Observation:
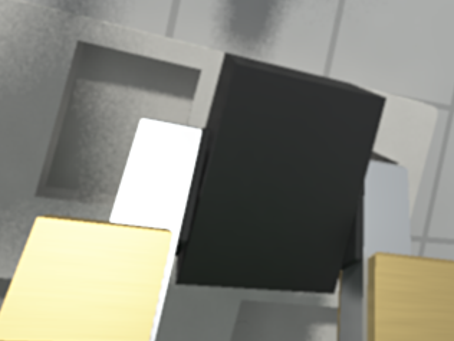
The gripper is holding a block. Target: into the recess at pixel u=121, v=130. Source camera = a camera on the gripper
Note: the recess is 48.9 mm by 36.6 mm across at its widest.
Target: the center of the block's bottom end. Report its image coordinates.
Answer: (268, 152)
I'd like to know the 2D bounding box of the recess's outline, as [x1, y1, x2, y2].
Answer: [34, 39, 202, 213]
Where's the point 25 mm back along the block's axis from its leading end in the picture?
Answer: (285, 181)
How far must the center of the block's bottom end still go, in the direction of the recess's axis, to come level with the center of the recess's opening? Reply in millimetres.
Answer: Hard to tell when looking along the axis: roughly 26 to 45 mm. A look from the side would help.
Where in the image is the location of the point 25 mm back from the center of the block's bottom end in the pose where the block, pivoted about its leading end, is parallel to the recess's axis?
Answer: (281, 179)
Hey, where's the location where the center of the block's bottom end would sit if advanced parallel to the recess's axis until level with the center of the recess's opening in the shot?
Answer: (255, 127)
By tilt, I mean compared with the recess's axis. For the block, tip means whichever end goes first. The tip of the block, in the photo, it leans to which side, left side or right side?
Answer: left
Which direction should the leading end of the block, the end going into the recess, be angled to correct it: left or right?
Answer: right
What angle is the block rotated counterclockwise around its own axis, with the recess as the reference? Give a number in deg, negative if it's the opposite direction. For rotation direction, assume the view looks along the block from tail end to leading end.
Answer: 0
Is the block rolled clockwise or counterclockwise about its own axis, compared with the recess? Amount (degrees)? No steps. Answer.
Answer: 0°
